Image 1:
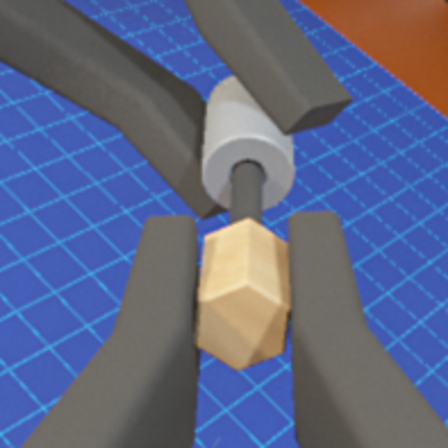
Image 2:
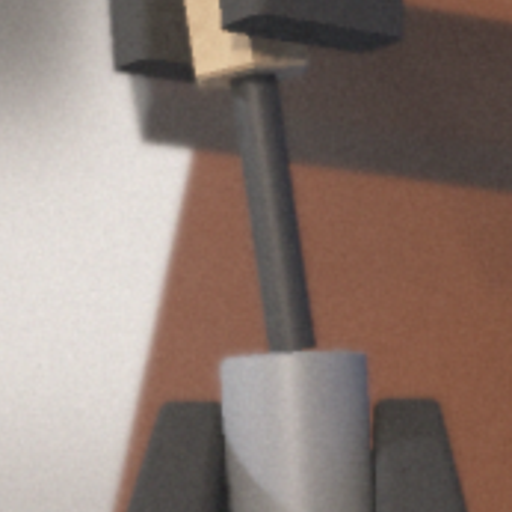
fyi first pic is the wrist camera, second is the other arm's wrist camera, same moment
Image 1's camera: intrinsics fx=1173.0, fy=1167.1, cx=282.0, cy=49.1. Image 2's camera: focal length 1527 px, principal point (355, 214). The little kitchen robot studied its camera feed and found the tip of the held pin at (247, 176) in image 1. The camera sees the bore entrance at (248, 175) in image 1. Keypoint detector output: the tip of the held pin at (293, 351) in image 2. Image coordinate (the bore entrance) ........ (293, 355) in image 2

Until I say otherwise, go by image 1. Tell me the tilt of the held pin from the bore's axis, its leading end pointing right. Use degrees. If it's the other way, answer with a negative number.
1
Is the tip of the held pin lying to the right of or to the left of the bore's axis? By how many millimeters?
0.1 mm left
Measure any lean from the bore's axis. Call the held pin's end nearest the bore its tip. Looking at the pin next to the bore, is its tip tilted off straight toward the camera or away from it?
Its tip is tilted off away from the camera.
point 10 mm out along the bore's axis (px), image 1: (247, 207)
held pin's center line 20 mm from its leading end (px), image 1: (245, 230)
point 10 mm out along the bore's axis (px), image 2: (289, 262)
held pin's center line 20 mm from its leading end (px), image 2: (265, 165)
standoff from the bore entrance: 0.5 mm
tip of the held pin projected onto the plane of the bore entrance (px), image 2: (293, 355)
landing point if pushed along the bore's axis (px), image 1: (247, 174)
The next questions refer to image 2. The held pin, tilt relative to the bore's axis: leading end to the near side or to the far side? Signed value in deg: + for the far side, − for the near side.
5
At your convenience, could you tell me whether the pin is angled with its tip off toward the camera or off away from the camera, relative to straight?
Away
